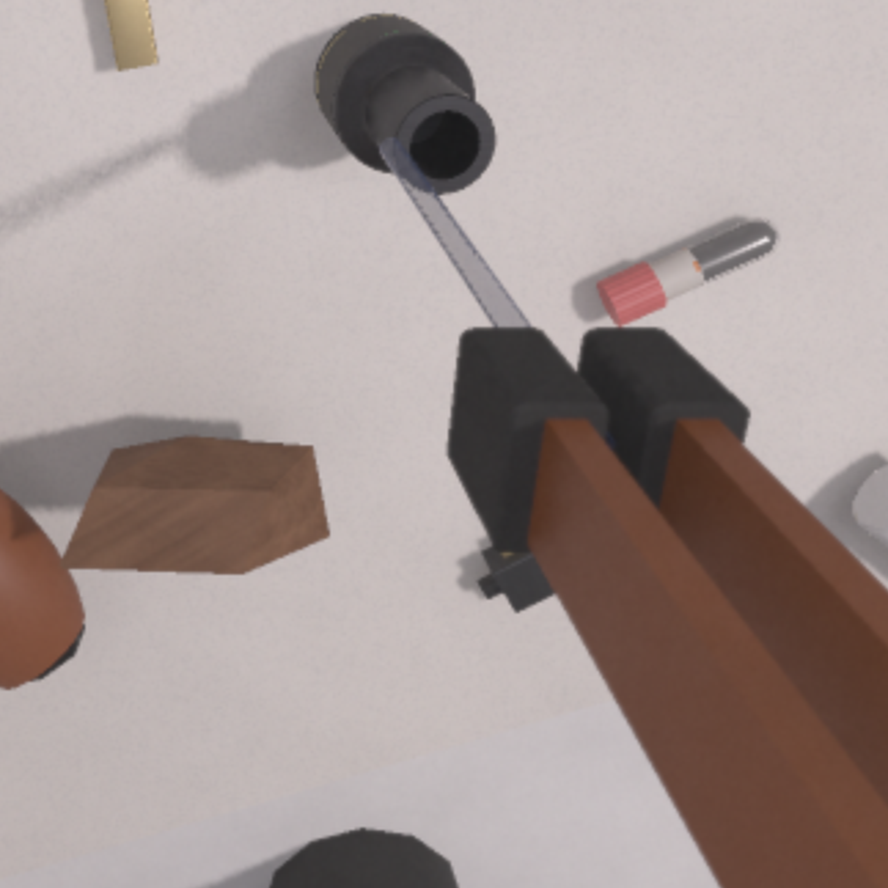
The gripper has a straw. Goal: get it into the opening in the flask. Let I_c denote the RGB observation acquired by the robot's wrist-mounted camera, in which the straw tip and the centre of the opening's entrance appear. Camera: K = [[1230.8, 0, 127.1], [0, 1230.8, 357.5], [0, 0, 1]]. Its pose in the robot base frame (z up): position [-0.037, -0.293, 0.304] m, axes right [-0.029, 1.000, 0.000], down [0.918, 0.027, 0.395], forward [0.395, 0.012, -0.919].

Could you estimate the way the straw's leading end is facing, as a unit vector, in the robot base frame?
[-0.04, 0.00, -1.00]

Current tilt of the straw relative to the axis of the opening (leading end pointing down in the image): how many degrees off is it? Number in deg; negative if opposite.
-2

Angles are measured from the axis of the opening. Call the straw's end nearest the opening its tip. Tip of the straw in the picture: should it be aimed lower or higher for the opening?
lower

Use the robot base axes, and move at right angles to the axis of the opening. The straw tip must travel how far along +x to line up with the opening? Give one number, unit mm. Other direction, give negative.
-0.4

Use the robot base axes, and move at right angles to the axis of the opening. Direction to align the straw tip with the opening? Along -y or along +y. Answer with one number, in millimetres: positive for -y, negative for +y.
-10.9
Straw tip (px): (390, 147)
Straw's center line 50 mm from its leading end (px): (452, 238)
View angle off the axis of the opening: 20 degrees
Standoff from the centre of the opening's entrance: 1.7 mm
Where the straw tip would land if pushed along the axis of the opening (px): (388, 145)
